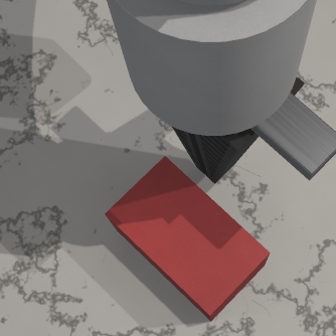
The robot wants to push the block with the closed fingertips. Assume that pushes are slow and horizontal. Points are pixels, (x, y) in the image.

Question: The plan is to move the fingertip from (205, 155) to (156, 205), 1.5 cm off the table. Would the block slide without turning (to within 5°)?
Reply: No
